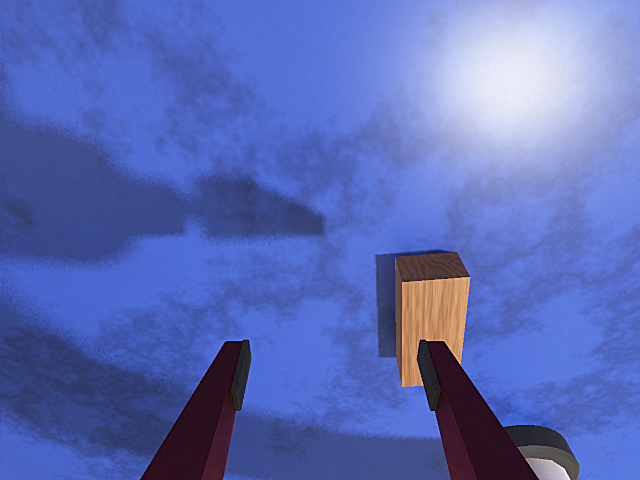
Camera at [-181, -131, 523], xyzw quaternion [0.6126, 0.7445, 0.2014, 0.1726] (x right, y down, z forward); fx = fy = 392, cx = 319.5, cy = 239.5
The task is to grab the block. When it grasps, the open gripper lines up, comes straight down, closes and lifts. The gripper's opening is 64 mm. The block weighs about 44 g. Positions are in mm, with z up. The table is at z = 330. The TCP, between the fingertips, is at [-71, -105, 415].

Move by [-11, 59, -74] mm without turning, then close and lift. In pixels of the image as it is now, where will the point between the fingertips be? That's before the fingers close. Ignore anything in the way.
[440, 248]

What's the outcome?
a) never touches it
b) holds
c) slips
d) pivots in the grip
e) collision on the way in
a
